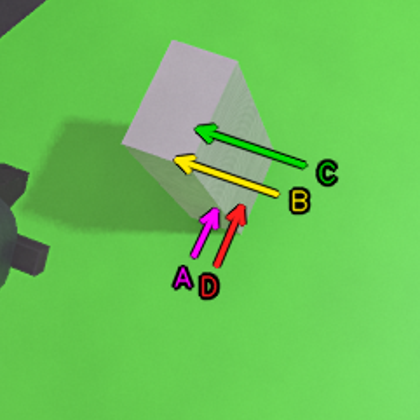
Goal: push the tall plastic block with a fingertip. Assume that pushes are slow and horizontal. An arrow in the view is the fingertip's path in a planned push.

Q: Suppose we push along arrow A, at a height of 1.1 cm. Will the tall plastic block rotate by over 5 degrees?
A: No
